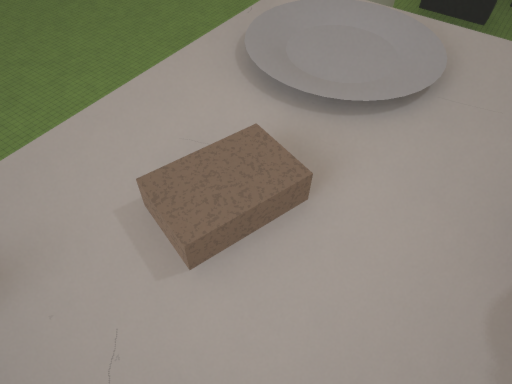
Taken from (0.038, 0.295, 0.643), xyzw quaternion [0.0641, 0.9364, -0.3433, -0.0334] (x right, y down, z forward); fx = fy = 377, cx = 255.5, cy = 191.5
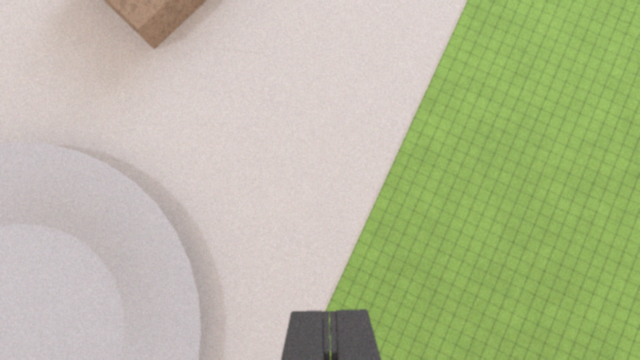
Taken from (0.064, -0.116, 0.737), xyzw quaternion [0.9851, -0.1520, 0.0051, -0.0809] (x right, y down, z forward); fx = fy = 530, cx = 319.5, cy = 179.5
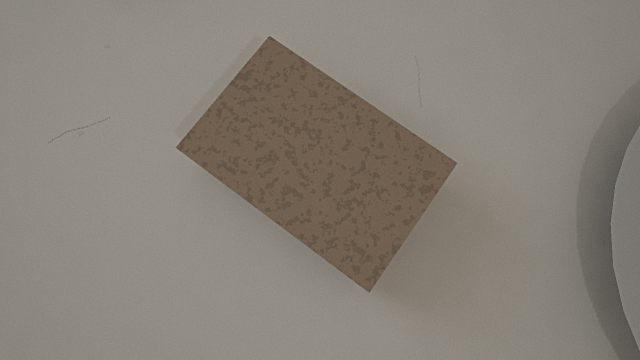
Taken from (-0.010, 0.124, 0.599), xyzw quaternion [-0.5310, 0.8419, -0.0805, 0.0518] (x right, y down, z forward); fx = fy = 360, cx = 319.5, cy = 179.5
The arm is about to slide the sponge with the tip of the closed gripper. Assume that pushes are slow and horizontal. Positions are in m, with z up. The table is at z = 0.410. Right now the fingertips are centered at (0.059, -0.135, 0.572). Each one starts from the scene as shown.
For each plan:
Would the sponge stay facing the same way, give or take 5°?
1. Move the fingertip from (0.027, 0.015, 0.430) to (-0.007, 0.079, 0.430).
No.
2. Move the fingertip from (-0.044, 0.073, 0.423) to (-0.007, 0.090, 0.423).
Yes.
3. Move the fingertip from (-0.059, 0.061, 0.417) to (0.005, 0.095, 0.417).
Yes.
